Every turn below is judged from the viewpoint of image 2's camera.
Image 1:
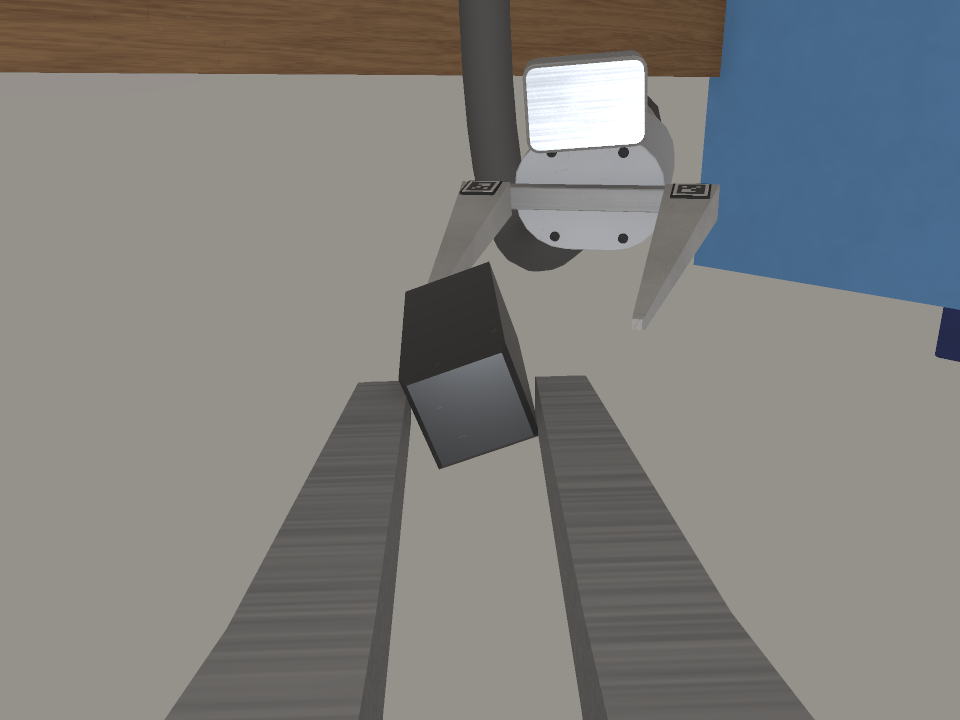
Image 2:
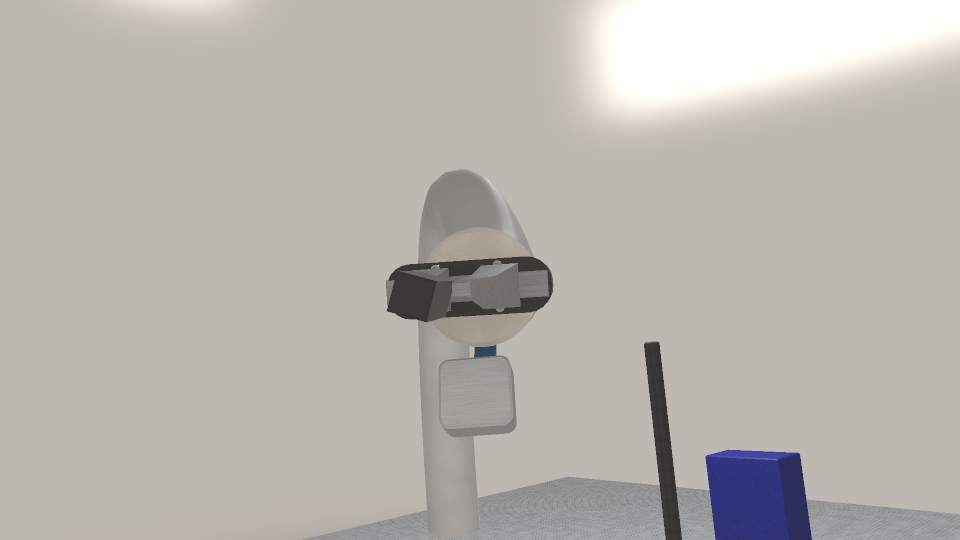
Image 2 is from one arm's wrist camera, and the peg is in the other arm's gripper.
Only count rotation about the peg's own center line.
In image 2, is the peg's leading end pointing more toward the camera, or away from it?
Toward
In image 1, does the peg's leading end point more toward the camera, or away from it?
Away
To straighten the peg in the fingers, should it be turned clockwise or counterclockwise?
Counterclockwise
